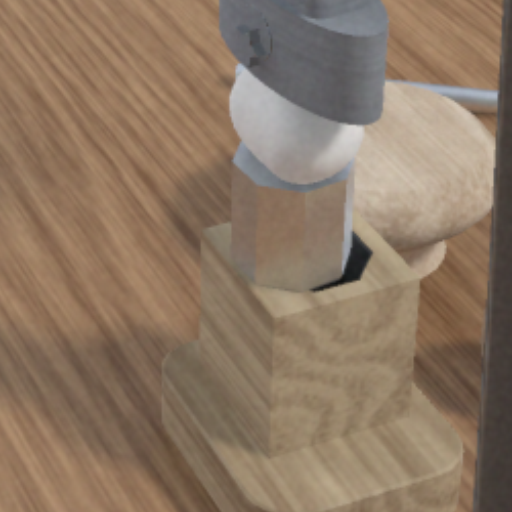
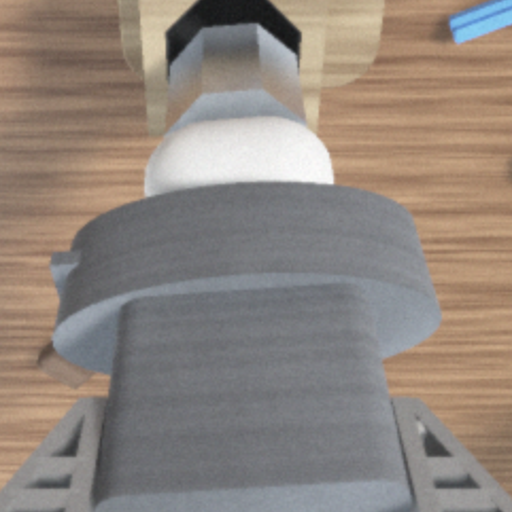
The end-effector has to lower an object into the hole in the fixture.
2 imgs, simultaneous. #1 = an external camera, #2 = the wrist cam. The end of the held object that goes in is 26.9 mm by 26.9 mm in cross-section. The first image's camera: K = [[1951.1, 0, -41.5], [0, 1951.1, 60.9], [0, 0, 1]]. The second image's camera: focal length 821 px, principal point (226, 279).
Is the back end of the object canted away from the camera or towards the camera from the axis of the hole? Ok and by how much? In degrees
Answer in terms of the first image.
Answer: 1° towards
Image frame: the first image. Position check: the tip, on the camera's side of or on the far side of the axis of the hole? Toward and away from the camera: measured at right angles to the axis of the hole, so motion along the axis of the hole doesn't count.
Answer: camera's side
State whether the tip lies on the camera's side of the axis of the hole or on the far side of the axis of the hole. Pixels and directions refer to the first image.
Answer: camera's side
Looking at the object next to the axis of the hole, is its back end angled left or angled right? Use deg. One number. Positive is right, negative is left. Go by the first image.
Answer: 0
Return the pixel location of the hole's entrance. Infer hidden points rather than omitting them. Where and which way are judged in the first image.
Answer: (308, 253)
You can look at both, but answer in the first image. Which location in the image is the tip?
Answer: (290, 257)
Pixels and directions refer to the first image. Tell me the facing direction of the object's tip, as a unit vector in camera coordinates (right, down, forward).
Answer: [0.06, 0.85, 0.52]
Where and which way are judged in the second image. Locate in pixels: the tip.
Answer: (234, 80)
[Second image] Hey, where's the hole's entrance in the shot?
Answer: (233, 58)
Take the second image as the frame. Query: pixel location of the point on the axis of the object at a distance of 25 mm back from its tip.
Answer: (237, 141)
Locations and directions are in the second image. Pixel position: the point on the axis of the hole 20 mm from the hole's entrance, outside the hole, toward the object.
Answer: (233, 104)
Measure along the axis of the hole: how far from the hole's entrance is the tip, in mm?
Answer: 0.3 mm
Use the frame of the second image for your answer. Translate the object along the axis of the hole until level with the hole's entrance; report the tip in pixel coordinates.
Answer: (234, 79)
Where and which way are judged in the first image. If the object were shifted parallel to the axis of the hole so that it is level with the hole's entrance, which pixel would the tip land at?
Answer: (290, 259)
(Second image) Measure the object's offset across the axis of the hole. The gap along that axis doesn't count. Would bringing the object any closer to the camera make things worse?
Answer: No
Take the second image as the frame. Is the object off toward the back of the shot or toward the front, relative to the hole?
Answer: Toward the back
